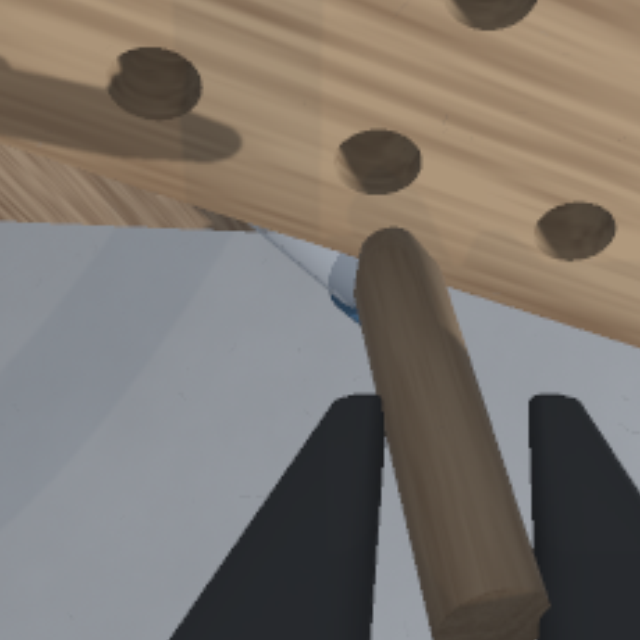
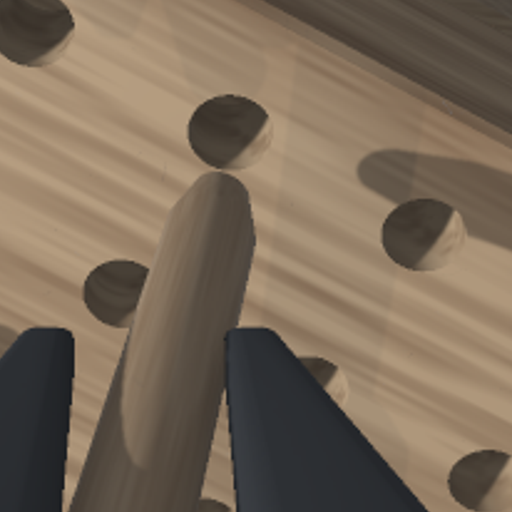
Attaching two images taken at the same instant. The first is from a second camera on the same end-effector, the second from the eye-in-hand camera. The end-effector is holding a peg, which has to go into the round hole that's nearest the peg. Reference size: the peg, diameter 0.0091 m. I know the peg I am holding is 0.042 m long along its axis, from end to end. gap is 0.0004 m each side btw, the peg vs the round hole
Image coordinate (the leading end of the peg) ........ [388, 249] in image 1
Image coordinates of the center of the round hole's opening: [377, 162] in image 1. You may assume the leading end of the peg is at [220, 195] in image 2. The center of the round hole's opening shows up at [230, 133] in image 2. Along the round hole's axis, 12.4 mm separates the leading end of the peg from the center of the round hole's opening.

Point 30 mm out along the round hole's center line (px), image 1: [376, 390]
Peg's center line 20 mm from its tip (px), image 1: [430, 400]
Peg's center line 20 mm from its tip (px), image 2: [177, 353]
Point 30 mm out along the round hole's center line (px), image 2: [233, 331]
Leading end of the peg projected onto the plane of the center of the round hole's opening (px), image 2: [220, 127]
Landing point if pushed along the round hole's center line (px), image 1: [388, 167]
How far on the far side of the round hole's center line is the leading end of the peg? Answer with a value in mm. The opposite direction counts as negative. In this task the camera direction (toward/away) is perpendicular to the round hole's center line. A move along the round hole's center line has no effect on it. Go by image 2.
-0.7
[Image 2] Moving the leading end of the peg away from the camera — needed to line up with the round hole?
Yes
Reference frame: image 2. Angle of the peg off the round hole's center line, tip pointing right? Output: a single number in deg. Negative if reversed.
+11
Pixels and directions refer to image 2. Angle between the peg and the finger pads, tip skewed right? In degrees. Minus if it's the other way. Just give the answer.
+15
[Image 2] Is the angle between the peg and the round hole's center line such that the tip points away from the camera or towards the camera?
Towards
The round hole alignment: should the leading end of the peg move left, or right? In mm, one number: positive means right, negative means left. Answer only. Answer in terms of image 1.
-1.1
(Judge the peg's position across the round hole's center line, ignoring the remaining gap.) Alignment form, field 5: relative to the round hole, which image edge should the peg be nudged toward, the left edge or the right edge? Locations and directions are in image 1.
Left edge
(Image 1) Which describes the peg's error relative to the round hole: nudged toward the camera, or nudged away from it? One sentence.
It's nudged away from the camera.
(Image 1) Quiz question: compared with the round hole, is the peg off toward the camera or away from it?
Away from it
